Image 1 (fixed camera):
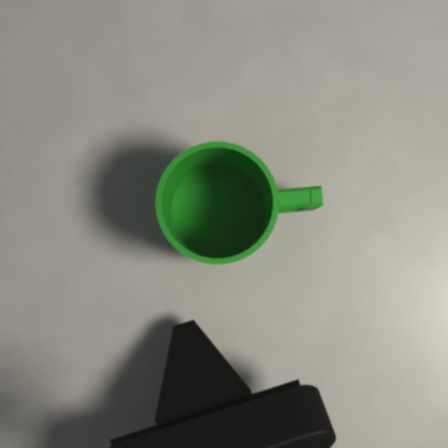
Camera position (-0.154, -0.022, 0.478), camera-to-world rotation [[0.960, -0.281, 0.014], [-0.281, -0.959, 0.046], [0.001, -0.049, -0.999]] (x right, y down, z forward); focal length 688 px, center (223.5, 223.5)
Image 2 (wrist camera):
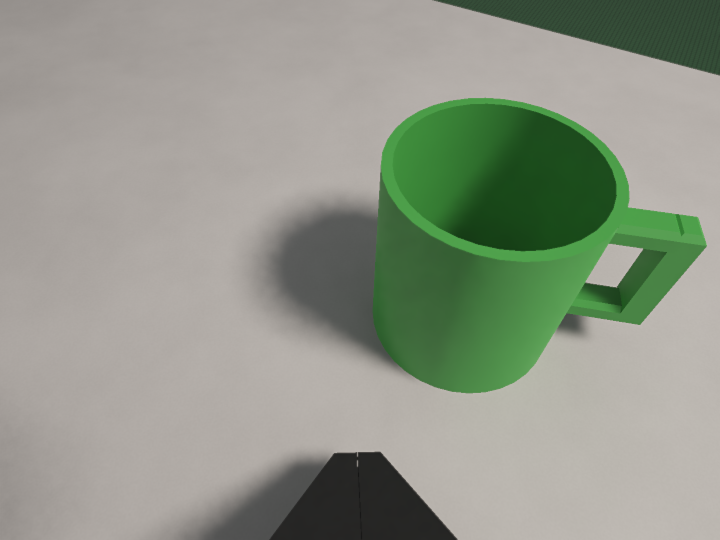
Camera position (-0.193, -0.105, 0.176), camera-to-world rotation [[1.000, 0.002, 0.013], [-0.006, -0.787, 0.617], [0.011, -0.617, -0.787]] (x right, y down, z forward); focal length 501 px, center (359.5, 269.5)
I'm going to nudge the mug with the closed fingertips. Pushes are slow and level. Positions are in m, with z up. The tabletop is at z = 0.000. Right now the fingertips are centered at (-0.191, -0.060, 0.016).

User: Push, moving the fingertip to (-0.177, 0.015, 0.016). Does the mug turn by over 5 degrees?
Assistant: Yes

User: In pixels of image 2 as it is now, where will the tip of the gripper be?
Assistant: (392, 279)

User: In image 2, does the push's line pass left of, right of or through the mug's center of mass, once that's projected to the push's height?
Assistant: Left of it

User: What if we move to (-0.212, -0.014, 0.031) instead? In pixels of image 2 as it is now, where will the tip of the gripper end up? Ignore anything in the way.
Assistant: (297, 320)

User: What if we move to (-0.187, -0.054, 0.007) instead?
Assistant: (370, 465)
